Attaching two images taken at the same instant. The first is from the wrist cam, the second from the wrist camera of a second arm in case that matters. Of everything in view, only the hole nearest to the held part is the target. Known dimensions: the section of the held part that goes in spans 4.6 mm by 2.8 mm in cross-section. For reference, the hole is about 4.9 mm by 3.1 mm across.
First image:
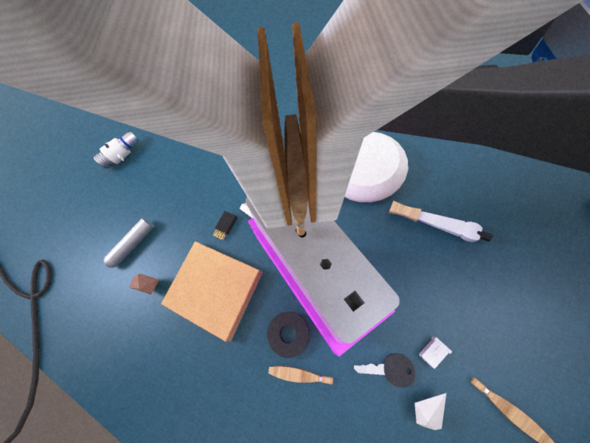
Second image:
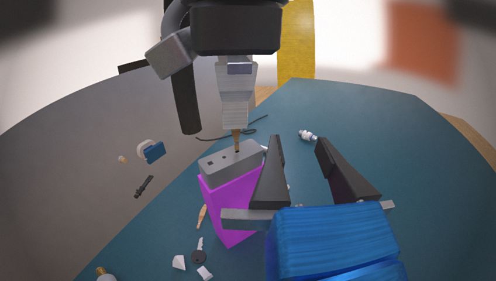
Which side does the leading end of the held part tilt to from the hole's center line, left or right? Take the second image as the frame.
Right
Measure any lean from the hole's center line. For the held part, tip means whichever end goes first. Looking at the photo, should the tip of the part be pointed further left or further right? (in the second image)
It should be pointed further left.
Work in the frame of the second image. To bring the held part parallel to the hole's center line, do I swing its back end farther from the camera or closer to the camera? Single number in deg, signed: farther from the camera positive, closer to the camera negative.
1
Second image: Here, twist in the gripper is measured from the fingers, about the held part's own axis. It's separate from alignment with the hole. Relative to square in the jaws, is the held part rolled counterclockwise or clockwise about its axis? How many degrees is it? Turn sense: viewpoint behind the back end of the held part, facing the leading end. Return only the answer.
0°
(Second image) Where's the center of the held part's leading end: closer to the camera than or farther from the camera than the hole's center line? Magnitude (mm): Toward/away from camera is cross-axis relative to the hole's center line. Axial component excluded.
0.0 mm
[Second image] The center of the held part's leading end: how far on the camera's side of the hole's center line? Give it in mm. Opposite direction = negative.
0.0
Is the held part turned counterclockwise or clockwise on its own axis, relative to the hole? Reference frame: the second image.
Clockwise
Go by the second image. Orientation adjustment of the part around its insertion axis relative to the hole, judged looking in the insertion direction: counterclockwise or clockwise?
counterclockwise
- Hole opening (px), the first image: (301, 231)
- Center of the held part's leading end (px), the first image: (300, 229)
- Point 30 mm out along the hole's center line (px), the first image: (295, 187)
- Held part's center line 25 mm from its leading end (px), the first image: (297, 195)
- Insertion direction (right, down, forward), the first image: [0.08, 0.42, 0.90]
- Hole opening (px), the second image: (237, 151)
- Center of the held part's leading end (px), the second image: (237, 149)
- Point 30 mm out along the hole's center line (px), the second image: (236, 125)
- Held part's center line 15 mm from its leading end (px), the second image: (236, 137)
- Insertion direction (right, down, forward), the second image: [-0.02, 0.80, 0.59]
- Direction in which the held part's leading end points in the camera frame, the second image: [0.01, 0.79, 0.61]
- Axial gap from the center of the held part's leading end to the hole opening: 2.4 mm
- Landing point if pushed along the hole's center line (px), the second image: (237, 151)
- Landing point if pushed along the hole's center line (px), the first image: (300, 232)
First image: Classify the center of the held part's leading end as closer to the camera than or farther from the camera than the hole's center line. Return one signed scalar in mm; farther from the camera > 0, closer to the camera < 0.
-0.1
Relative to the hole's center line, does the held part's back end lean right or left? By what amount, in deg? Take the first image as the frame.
1° right
